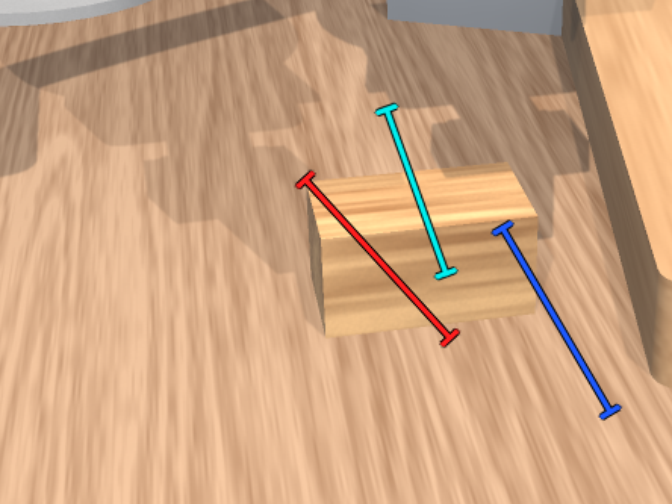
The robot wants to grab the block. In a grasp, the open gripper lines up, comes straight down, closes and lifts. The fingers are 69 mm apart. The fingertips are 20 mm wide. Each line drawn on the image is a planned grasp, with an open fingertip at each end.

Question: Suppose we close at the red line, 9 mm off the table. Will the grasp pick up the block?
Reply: Yes
